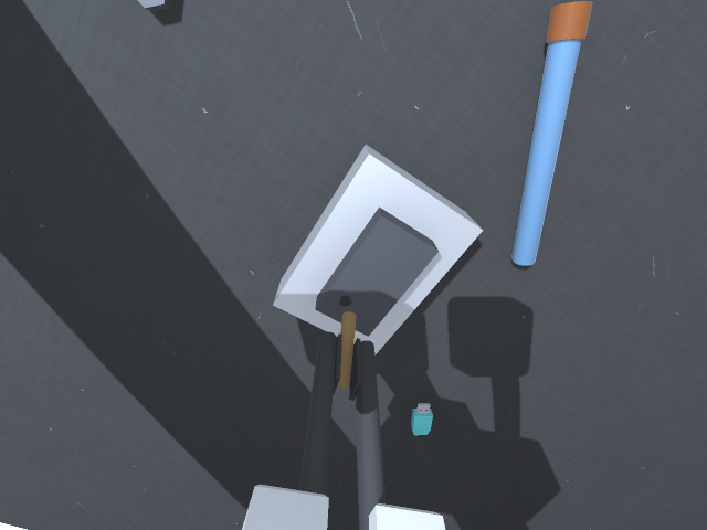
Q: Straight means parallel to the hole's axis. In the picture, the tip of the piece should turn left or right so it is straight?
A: left
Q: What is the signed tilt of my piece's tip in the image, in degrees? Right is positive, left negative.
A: 6.1°
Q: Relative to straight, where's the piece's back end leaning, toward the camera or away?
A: It's leaning away from the camera.
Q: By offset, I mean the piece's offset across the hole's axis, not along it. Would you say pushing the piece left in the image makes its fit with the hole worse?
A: No
